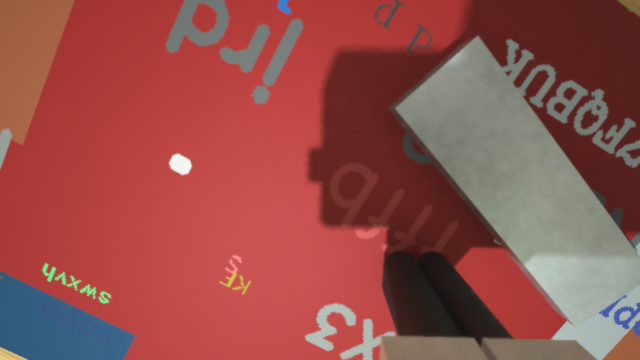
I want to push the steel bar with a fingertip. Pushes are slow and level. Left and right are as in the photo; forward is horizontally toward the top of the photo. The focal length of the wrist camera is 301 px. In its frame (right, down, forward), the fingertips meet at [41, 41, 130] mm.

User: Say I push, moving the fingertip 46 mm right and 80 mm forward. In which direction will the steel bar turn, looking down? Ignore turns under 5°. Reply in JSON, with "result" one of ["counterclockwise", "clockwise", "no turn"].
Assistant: {"result": "clockwise"}

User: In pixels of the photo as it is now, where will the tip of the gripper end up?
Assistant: [552, 81]

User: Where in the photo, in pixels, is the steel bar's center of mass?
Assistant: [521, 192]

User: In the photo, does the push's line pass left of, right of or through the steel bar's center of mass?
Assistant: Left of it
